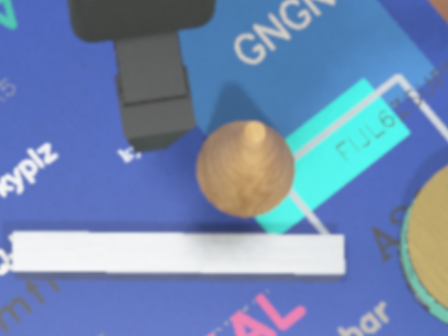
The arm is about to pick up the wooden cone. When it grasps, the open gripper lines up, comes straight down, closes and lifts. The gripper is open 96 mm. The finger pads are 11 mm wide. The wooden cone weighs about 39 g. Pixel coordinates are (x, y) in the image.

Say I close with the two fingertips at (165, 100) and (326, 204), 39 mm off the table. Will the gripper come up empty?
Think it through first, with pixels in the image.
Way in: clear.
The fingers overlap it by 36 mm from their tips.
Width at the pads: 29 mm
Once gripped, the pads press on it about 15° from head-on.
Weight: about 39 g
Center of mass: (248, 158), 2 mm horizontally from the middle of where it's gripped
The pads can hold that.
Answer: No
